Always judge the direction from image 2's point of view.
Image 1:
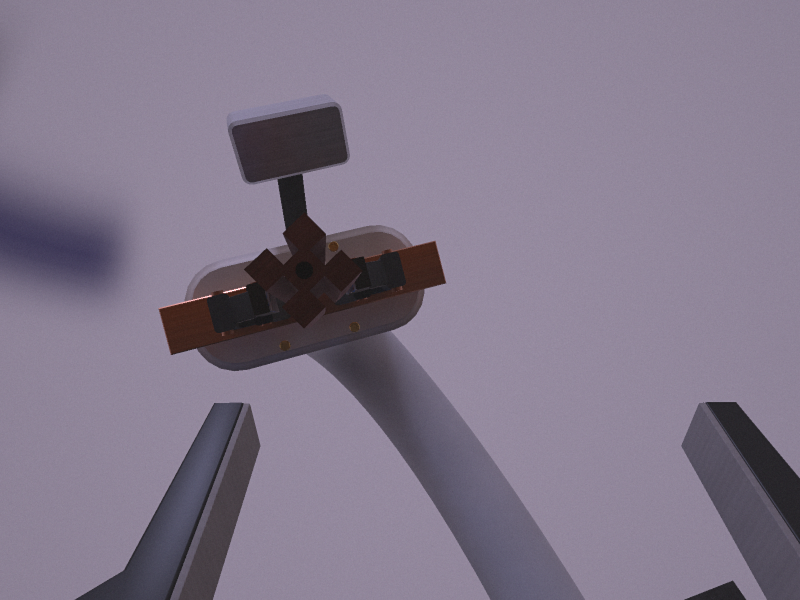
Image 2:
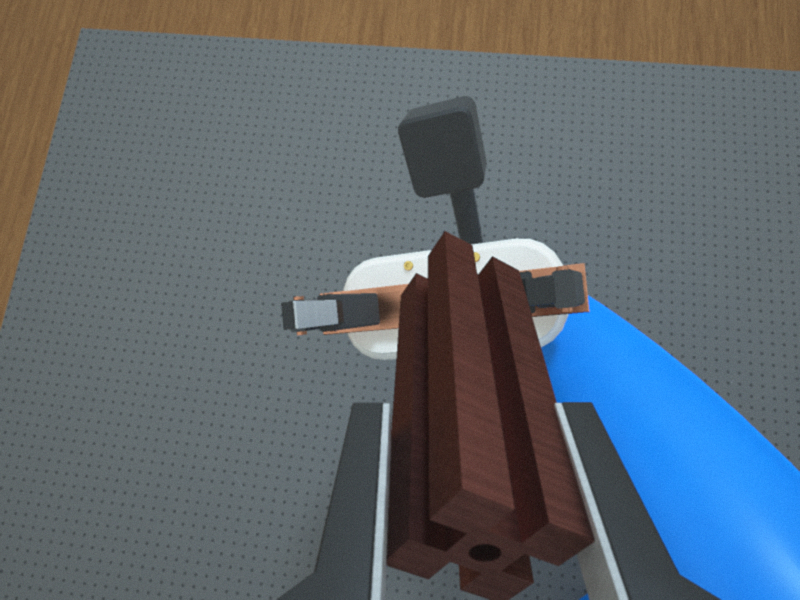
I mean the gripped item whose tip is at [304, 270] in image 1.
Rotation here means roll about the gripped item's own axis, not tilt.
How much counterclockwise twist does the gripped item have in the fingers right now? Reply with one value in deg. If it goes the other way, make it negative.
-30
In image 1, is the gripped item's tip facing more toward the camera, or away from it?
Toward
